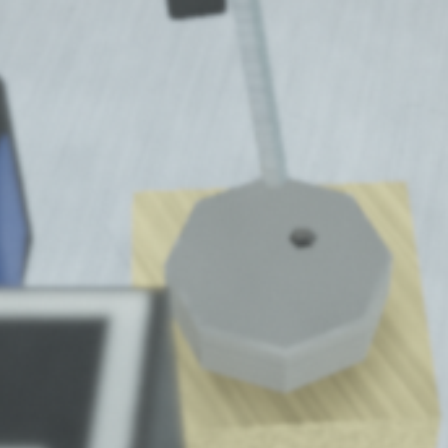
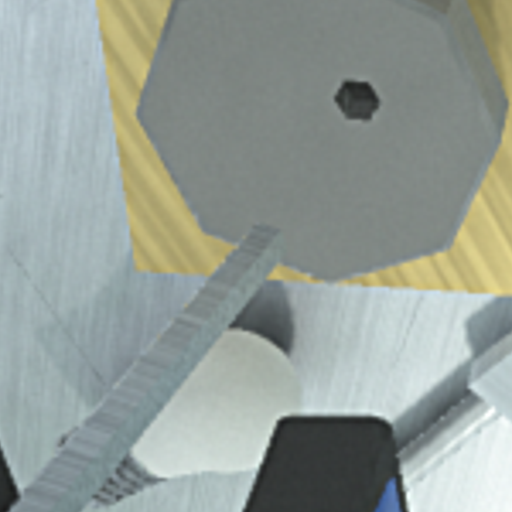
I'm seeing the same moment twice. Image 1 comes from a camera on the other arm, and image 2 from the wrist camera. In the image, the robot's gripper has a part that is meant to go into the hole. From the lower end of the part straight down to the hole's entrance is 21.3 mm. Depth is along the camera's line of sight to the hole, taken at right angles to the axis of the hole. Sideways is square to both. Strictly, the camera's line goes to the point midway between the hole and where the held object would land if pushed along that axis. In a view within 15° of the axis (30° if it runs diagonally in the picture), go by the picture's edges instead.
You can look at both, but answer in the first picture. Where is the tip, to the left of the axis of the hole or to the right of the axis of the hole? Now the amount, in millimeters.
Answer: Left, 4 mm

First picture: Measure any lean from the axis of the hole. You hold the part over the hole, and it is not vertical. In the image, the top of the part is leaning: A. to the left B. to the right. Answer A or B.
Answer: A

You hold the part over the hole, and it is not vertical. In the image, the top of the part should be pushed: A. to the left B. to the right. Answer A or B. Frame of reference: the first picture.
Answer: B

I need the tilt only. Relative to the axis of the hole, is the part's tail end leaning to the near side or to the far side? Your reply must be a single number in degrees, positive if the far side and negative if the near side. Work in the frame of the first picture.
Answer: 3

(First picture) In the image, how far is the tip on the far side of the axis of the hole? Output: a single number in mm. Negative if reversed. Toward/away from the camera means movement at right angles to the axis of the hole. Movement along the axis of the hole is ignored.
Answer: -6

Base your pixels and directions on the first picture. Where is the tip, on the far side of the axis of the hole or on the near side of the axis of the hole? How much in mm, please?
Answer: Near side, 6 mm

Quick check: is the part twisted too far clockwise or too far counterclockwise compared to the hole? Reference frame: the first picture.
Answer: clockwise

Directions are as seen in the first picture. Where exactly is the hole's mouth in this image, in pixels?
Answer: (303, 237)

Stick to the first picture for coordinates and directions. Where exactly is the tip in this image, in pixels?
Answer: (275, 178)

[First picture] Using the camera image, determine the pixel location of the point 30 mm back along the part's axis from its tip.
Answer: (250, 29)

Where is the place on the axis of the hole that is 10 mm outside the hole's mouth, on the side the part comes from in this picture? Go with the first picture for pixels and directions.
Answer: (304, 198)

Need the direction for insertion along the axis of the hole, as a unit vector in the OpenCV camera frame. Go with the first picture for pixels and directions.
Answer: [-0.04, 0.69, 0.73]

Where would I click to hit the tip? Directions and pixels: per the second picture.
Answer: (267, 241)

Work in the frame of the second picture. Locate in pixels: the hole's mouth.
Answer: (357, 100)

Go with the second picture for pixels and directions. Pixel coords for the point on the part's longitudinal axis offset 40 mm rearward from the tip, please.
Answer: (71, 477)

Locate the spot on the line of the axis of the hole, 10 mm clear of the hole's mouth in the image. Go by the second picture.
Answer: (340, 141)

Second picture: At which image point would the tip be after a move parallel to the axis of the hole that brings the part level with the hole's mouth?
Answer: (311, 144)

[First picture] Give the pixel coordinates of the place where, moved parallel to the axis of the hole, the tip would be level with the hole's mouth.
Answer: (274, 265)
